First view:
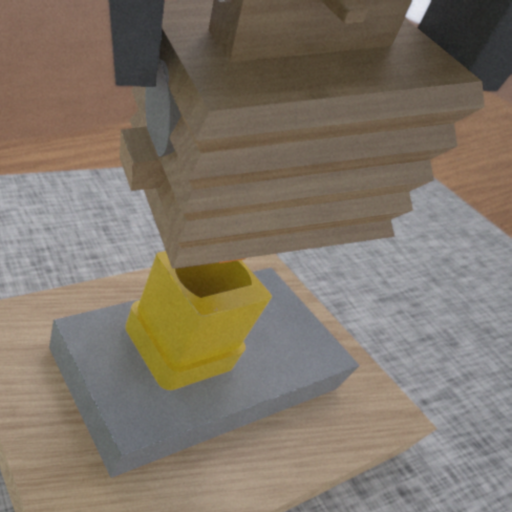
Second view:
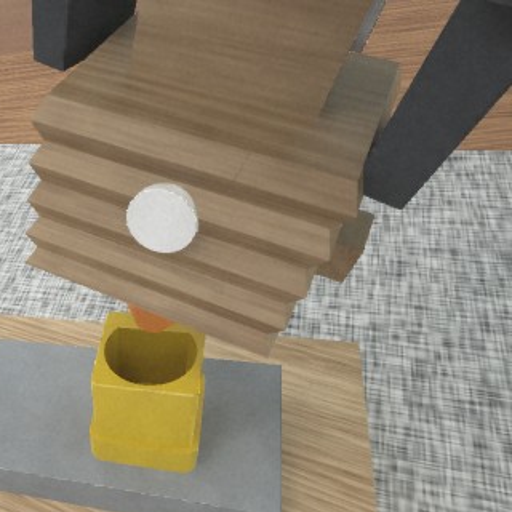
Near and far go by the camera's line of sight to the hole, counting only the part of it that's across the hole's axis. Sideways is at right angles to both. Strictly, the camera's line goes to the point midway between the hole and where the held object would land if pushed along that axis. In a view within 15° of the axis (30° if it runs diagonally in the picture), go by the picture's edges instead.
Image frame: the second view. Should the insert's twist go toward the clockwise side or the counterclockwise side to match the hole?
counterclockwise
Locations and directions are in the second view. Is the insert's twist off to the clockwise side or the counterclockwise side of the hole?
clockwise
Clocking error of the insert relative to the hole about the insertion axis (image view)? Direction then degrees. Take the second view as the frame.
CW 14.1 deg
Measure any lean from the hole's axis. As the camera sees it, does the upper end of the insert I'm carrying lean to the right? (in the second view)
Yes
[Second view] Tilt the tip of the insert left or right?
Right
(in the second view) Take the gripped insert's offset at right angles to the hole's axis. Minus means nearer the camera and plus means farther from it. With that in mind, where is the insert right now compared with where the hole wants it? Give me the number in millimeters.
+2.0 mm
